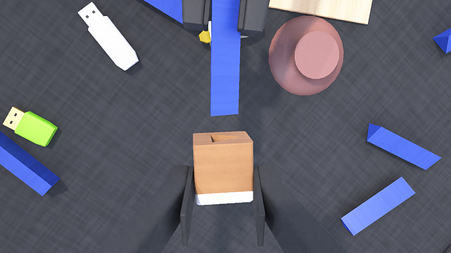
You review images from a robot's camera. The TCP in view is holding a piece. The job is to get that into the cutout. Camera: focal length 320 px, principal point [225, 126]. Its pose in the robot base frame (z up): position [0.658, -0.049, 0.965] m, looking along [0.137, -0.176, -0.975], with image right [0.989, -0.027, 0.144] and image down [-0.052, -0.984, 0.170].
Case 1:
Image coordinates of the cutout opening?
[221, 137]
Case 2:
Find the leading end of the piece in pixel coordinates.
[219, 113]
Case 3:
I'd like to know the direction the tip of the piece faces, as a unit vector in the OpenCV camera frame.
[-0.02, 0.98, 0.20]
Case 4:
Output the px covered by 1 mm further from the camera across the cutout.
0.5
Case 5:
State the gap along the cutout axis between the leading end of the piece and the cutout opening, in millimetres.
12
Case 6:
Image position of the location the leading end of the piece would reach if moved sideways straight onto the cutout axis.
[220, 115]
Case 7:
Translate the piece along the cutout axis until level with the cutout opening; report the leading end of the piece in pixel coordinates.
[220, 135]
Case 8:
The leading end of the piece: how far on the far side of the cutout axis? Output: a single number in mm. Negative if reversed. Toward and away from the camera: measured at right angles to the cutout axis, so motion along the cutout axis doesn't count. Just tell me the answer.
4
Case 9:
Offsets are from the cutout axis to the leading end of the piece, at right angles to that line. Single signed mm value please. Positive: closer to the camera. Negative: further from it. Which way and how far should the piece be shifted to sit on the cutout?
4
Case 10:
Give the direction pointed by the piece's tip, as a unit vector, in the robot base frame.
[-0.04, -1.00, -0.03]
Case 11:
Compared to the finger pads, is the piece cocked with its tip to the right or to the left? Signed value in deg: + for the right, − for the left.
5
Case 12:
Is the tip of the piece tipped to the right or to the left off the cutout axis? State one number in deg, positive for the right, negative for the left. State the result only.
-3
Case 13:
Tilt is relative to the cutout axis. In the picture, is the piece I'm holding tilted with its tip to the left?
Yes
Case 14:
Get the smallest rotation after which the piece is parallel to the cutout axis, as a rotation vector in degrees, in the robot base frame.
[0, 0, 3]
